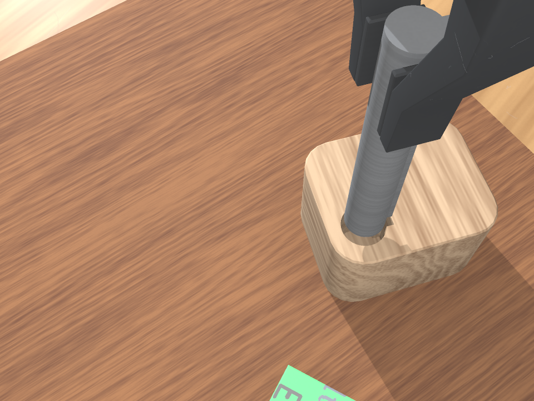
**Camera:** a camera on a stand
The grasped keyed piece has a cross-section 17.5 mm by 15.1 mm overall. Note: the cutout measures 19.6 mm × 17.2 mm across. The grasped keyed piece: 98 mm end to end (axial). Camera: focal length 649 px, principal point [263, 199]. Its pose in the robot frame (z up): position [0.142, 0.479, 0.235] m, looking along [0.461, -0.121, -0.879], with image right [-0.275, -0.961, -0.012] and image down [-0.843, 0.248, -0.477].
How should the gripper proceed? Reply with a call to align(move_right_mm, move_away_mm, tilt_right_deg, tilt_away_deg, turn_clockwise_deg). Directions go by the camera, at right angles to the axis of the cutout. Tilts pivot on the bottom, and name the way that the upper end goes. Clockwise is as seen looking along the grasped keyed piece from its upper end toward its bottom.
align(0.3, 0.5, 0, 0, 0)
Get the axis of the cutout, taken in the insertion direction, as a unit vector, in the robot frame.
[0.00, 0.00, -1.00]
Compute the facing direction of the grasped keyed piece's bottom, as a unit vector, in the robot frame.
[0.00, 0.00, -1.00]
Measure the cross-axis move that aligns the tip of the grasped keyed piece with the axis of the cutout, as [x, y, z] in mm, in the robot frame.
[0.2, -0.5, 0.0]
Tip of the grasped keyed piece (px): [364, 218]
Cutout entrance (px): [363, 224]
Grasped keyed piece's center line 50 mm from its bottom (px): [385, 143]
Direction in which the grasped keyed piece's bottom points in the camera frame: [0.01, 0.48, 0.88]
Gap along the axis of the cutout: 6.1 mm
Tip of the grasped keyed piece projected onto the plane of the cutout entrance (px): [362, 225]
